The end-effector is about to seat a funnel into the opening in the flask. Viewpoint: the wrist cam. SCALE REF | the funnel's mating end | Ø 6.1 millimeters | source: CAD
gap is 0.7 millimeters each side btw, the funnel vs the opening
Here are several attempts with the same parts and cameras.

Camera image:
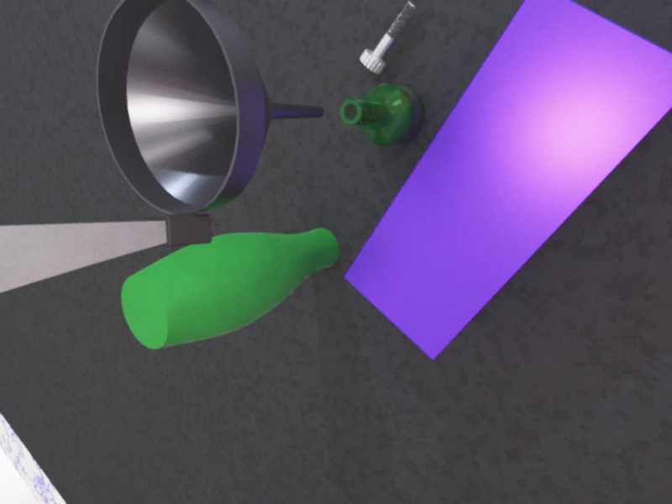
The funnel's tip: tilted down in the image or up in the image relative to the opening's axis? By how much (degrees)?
2° up
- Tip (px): (319, 111)

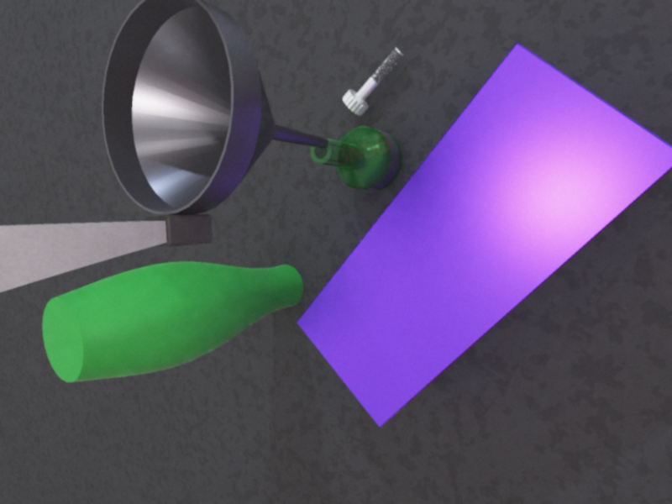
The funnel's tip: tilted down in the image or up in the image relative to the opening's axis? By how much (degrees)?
0°
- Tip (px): (324, 143)

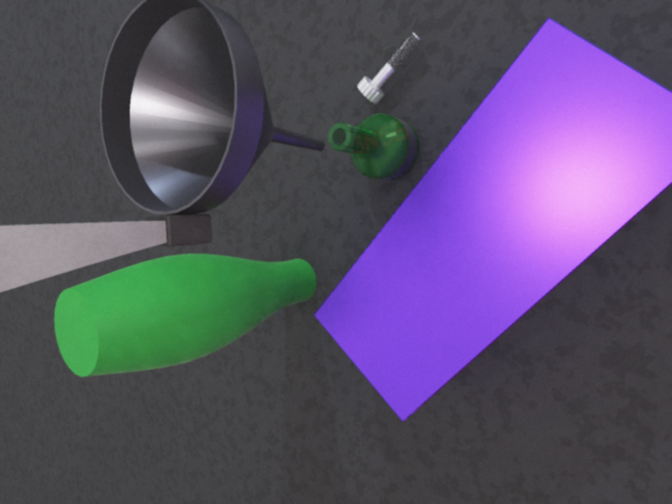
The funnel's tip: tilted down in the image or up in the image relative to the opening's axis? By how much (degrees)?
1° down
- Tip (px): (320, 145)
